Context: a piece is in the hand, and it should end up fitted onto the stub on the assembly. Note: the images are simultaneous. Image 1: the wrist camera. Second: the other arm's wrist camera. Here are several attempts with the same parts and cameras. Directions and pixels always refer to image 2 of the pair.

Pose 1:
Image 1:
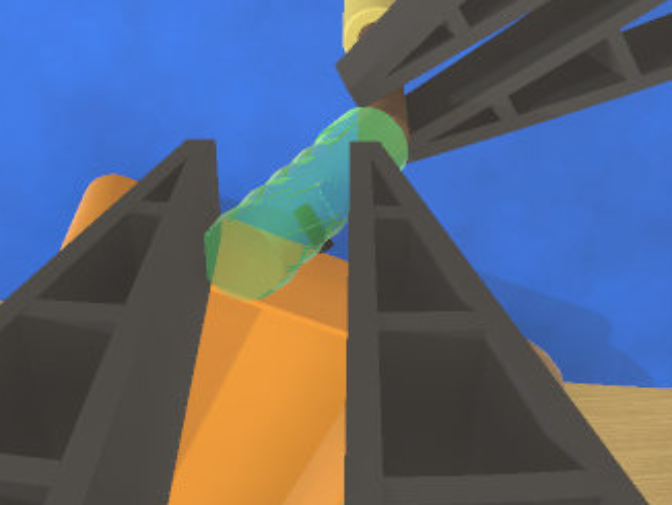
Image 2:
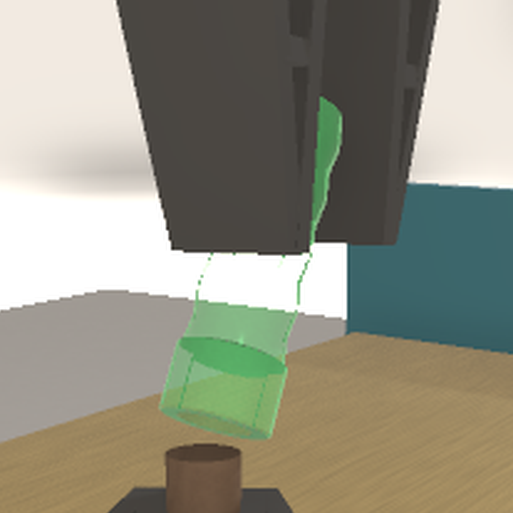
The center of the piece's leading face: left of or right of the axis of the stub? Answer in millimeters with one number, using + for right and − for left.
1
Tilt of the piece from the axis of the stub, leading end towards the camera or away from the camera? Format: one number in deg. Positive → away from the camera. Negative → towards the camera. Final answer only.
-21
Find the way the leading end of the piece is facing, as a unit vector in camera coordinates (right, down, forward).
[-0.24, 0.95, -0.21]

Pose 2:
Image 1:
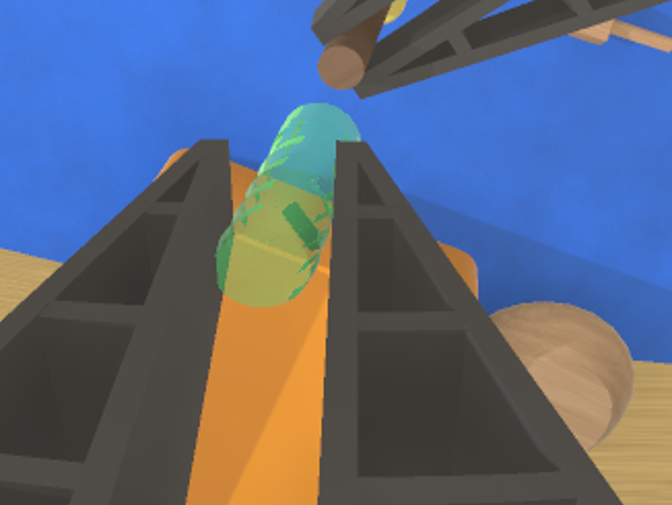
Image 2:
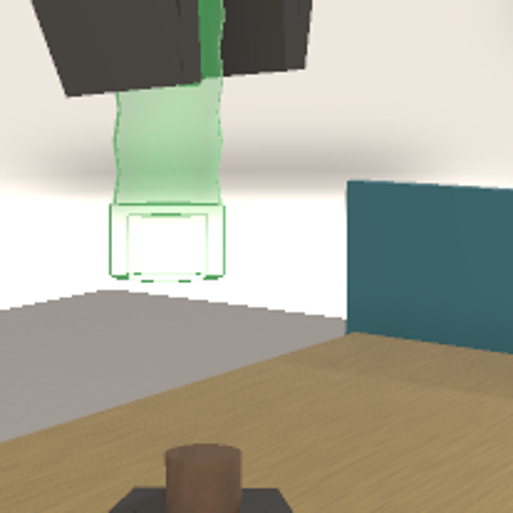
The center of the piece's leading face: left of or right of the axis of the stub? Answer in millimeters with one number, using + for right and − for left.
-4
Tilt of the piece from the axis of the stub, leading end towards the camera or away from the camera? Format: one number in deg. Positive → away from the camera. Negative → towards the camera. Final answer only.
1
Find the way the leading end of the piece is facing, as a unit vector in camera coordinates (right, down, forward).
[-0.01, 0.98, 0.18]
